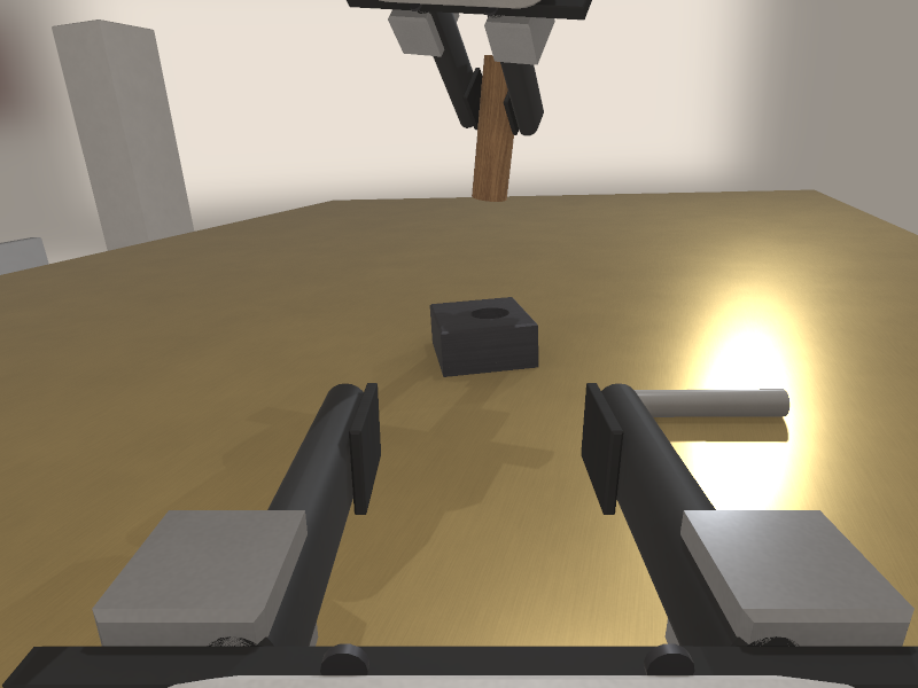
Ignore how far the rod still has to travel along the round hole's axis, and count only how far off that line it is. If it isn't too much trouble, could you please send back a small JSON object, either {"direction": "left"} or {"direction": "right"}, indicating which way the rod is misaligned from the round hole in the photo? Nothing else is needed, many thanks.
{"direction": "right"}
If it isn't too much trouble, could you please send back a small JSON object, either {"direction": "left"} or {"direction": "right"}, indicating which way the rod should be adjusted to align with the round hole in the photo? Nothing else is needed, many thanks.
{"direction": "left"}
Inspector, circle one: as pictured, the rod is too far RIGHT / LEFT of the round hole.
Right
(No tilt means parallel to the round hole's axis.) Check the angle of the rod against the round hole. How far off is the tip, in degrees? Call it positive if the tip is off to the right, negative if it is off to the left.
-8°
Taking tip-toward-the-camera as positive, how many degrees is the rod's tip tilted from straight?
-6 degrees
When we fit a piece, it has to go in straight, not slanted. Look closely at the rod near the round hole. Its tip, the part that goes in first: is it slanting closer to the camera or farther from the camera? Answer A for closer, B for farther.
B
